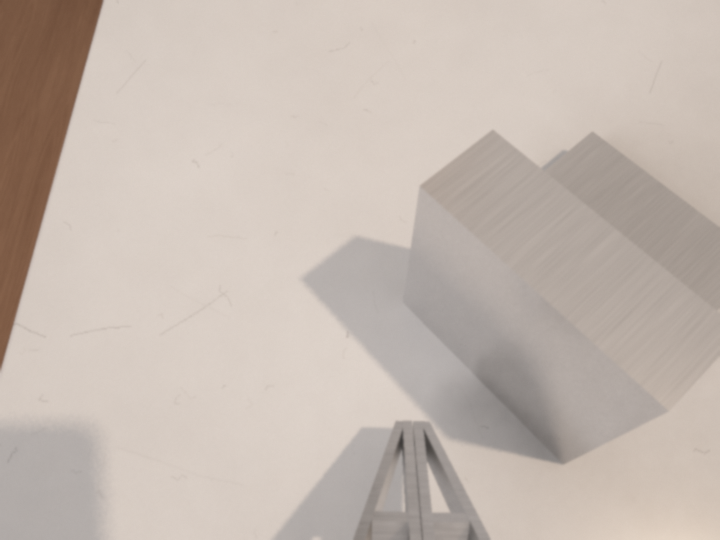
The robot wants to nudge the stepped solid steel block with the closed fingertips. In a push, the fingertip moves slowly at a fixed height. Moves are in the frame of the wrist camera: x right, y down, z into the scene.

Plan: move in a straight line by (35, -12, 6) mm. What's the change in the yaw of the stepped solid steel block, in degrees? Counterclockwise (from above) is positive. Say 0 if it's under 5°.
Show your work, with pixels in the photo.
The push goes from (411, 431) to (560, 374).
In the photo, it goes mostly right.
The center of mass is at (559, 292). Projected to the push's height, it's at (551, 304).
The push's line passes below the center of mass.
Pushing right, below the center of mass, turns it counterclockwise.
Answer: 18

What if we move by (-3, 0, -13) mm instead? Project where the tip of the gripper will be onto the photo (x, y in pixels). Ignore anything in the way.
(401, 448)
